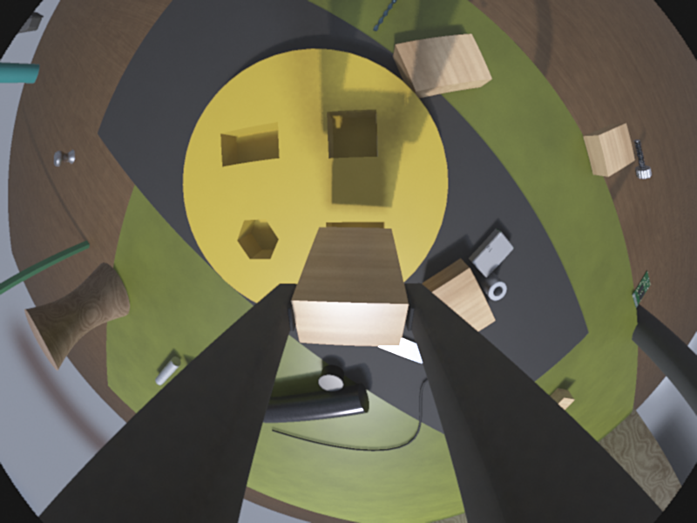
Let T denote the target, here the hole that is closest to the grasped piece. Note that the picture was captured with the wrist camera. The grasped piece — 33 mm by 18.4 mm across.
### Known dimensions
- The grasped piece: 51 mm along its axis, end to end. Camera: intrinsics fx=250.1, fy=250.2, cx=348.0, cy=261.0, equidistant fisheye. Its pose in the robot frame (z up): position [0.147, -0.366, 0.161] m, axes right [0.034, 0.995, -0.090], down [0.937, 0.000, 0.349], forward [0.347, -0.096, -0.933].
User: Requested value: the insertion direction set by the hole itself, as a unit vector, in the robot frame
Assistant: [0.00, 0.00, -1.00]

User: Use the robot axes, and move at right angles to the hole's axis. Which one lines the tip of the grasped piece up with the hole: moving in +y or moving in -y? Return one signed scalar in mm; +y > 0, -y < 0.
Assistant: -1.5

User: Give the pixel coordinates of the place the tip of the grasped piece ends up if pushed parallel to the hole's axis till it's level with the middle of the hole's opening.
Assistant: (358, 232)

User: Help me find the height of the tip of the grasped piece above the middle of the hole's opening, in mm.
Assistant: 26.0 mm

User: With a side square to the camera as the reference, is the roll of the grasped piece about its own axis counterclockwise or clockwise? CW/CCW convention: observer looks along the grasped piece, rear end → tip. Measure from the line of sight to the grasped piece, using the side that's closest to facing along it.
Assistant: Counterclockwise

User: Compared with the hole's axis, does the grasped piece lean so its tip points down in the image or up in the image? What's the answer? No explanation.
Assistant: Up

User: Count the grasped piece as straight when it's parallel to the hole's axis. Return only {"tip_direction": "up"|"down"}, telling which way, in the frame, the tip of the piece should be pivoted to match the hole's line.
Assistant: {"tip_direction": "down"}

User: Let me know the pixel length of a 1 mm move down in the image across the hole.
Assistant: 1.7

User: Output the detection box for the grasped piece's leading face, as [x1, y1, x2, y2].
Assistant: [318, 227, 391, 263]

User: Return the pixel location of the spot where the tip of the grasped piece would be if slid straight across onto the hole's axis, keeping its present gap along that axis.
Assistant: (352, 252)

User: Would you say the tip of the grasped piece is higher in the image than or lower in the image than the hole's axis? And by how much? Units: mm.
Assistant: Higher, 3.3 mm

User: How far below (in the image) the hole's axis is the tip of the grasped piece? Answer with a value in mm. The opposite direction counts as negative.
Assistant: -3.3

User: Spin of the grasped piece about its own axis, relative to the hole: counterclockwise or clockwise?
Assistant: Clockwise

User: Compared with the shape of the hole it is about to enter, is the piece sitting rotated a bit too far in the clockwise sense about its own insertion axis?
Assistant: Yes

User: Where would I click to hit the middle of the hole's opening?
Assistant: (355, 237)

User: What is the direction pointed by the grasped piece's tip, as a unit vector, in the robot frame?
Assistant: [-0.19, -0.03, -0.98]

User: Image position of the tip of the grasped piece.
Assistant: (355, 245)
